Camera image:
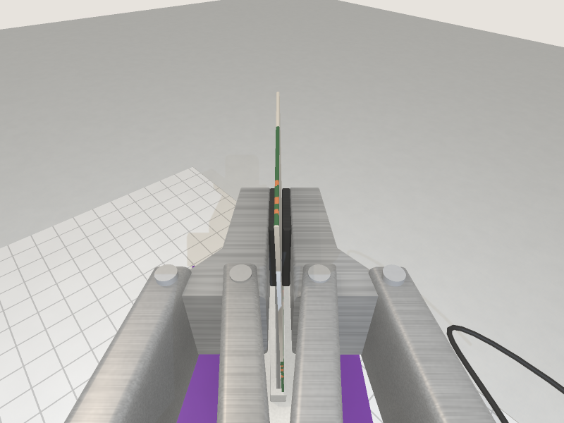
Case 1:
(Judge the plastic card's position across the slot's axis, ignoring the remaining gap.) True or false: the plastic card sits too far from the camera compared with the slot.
False
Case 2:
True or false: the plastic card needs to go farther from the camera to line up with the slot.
True
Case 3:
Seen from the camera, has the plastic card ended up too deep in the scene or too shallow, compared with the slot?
Too shallow
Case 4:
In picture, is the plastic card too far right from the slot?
Yes
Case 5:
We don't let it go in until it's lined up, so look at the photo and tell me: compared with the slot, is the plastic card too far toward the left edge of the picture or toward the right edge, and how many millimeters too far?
Toward the right edge, 2.3 mm
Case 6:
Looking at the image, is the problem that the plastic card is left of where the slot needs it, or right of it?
It's right of it.
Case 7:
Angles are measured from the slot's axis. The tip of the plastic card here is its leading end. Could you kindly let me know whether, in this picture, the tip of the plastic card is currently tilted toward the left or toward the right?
The tip is tilted toward the right.
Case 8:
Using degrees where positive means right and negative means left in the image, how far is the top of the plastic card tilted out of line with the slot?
-3°
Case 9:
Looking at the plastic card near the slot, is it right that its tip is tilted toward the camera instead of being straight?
No
